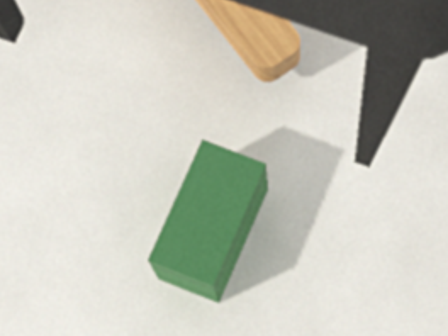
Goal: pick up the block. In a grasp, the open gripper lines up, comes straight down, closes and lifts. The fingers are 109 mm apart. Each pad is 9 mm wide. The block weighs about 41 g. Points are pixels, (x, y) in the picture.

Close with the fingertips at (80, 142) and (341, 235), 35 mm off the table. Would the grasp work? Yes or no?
No
